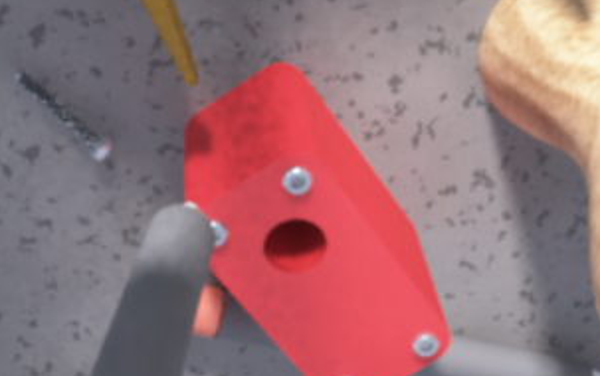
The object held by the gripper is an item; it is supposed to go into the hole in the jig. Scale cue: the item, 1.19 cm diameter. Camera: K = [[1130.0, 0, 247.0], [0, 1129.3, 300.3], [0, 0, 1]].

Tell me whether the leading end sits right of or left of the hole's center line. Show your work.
Leading end at (192, 204), hole at (295, 246)
Gap along the axis ≈ 1.1 mm
Pushed straight in, it lands at (191, 201)
Its miss has a component of 98.6 px left
Scale that way ≈ 5.27 px/mm
Offset = 98.6 / 5.27 = 18.7 mm
Answer: left
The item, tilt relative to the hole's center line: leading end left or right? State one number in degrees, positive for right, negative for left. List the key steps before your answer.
Leading end at (192, 204)
50 mm back along its center line: (151, 331)
If it were straight, that would be at (196, 373)
The difference has a component of 38.9 px left
At about 6.75 px/mm, that's 38.9 / 6.75 = 5.8 mm
Its tail end leans asin(5.8 / 50) = 7° that way, so its leading end points right
Answer: 7
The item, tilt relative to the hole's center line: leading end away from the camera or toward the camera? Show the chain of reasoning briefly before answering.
Leading end at (192, 204)
50 mm back along its center line: (151, 331)
If it were straight, that would be at (196, 373)
The difference has a component of 42.1 px toward the camera
At about 5.35 px/mm, that's 42.1 / 5.35 = 7.9 mm
Its tail end leans asin(7.9 / 50) = 9° that way, so its leading end points away from the camera
Answer: away
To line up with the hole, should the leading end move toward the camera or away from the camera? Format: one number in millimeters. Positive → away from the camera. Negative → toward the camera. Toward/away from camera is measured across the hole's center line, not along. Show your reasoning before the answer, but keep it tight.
Leading end at (192, 204), hole at (295, 246)
Gap along the axis ≈ 1.1 mm
Pushed straight in, it lands at (191, 201)
Its miss has a component of 54.9 px toward the camera
Scale that way ≈ 4.5 px/mm
Offset = 54.9 / 4.5 = 12.2 mm
Answer: 12.2
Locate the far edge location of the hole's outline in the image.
(297, 272)
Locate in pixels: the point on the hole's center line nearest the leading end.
(295, 249)
